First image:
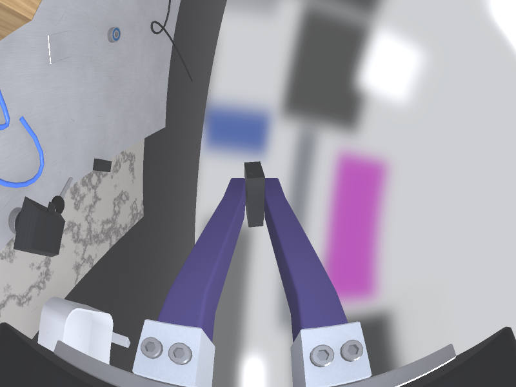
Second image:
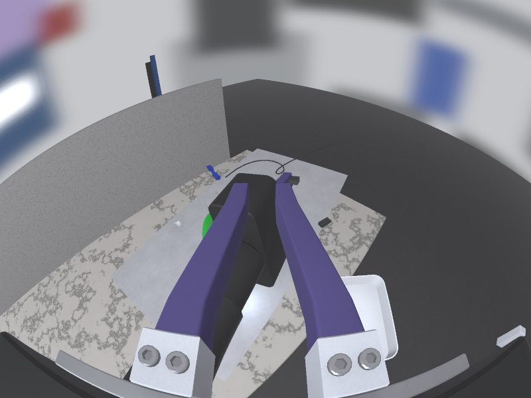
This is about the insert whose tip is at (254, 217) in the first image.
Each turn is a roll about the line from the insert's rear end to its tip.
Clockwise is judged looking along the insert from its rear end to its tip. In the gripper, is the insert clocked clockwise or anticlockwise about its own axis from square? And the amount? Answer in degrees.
anticlockwise, 8°
